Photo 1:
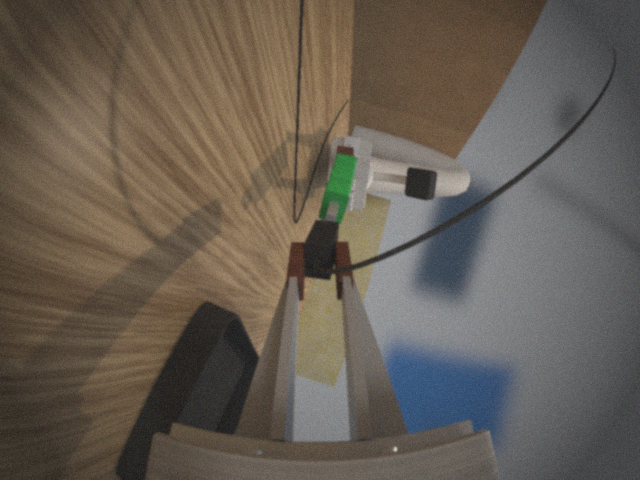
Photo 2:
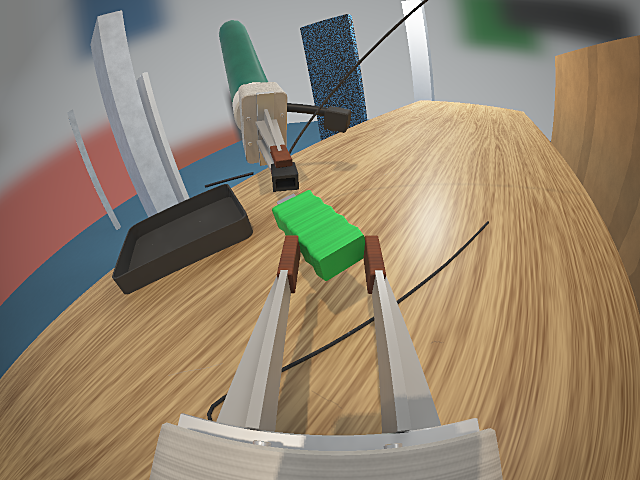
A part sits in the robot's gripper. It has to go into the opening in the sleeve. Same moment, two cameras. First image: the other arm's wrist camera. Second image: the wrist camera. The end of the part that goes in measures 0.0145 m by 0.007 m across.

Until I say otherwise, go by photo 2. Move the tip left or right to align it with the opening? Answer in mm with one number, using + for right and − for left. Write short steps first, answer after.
Tip at (286, 201), opening at (285, 183)
Gap along the axis ≈ 26.4 mm
Pushed straight in, it lands at (283, 186)
Its miss has a component of 2.7 px left
Scale that way ≈ 1.2 px/mm
Offset = 2.7 / 1.2 = 2.3 mm
Final answer: 2.3

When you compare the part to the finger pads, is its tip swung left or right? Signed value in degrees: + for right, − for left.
-33

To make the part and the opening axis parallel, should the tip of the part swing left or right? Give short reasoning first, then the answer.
Tip at (286, 201)
50 mm back along its center line: (320, 234)
If it were straight, that would be at (293, 242)
The difference has a component of 27.8 px right
At about 1.7 px/mm, that's 27.8 / 1.7 = 16.4 mm
Its back end leans asin(16.4 / 50) = 19° that way, so its tip points left
Final answer: Right

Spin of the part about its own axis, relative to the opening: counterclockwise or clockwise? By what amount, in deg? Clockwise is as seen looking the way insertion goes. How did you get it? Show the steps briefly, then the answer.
Across its tip, its midline runs from (278, 205) to (294, 197)
Matched to the opening, that would run from (277, 203) to (294, 199)
So it's rolled about 13° counterclockwise
Final answer: Counterclockwise, 13°

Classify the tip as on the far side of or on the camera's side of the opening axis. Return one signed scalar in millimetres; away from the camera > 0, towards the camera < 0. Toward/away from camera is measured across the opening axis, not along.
2.2

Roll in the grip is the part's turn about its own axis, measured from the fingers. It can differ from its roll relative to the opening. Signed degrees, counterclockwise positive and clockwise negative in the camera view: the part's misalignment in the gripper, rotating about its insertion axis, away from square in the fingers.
11°

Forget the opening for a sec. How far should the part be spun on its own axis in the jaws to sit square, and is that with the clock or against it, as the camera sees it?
11 degrees with the clock
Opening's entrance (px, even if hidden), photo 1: (326, 236)
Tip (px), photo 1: (329, 221)
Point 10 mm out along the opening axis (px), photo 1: (329, 229)
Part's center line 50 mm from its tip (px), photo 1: (340, 181)
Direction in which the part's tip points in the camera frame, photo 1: [-0.21, 0.74, -0.64]
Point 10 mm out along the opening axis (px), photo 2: (286, 188)
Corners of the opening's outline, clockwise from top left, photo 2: (275, 179), (295, 177), (295, 187), (276, 189)
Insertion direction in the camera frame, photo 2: [-0.20, -0.61, 0.77]
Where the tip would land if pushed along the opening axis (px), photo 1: (323, 238)
